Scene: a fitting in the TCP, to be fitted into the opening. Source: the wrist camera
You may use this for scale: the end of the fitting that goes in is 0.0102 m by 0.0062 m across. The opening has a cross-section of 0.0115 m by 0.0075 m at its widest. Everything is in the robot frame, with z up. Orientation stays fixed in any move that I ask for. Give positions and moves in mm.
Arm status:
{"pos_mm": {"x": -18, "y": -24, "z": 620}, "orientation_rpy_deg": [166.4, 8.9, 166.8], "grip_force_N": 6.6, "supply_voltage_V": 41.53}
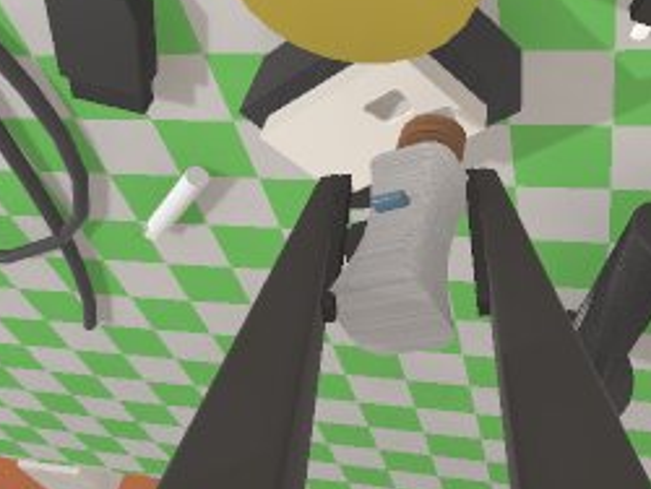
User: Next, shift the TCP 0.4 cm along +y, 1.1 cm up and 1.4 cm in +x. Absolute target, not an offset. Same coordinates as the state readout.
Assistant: {"x": -4, "y": -20, "z": 631}
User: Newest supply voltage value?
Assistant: 41.53 V
